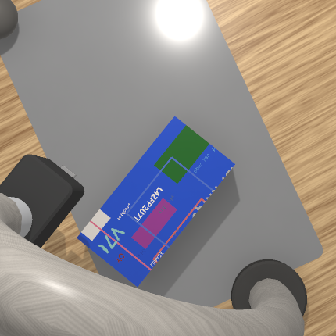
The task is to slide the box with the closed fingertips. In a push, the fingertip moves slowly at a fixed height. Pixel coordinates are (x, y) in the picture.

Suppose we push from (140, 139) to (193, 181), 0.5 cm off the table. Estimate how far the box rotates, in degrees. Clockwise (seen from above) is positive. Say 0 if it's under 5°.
34

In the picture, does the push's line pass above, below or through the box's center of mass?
Above it

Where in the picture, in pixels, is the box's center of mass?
(158, 200)

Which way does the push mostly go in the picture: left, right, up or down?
right
